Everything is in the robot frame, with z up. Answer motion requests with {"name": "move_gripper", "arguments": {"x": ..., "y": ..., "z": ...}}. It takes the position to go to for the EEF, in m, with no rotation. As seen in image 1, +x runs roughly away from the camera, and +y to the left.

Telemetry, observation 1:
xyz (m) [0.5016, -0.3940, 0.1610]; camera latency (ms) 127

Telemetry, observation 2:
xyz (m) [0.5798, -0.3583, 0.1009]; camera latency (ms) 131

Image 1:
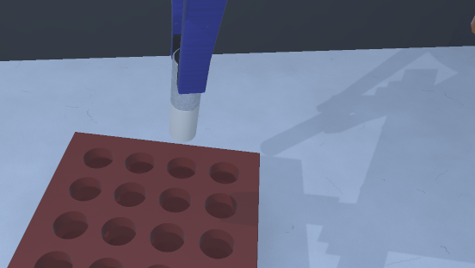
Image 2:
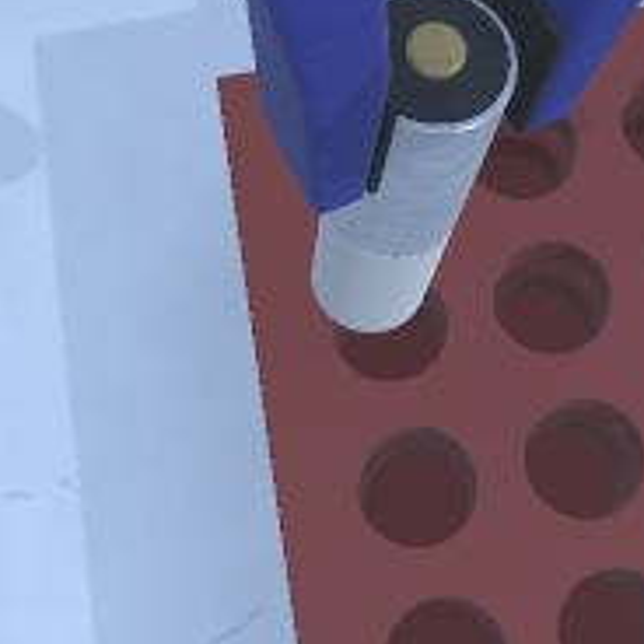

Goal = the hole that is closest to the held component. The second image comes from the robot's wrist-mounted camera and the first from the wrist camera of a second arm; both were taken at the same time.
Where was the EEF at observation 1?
[0.5016, -0.3940, 0.1610]
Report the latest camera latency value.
131 ms
